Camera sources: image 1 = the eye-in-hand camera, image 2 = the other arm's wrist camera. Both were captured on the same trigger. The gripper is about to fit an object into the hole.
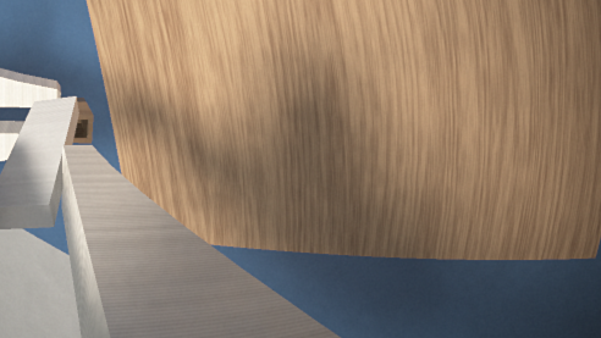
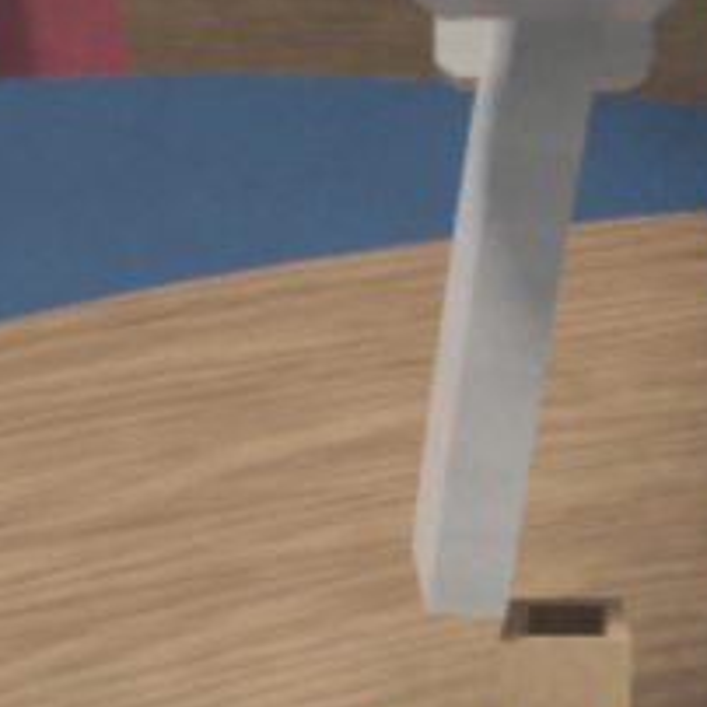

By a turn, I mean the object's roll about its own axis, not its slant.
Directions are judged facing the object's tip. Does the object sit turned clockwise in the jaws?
yes
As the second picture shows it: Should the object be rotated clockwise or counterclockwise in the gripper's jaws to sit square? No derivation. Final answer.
clockwise
